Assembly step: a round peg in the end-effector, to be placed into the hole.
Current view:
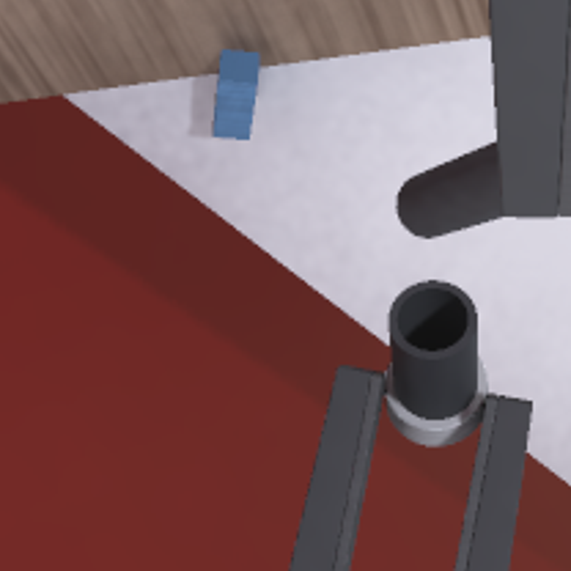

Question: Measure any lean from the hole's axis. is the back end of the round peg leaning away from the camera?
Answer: no
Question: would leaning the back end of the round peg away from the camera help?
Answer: yes
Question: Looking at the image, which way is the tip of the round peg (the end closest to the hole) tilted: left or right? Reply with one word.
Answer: left
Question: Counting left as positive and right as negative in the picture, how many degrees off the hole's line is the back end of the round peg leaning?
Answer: -17.4°
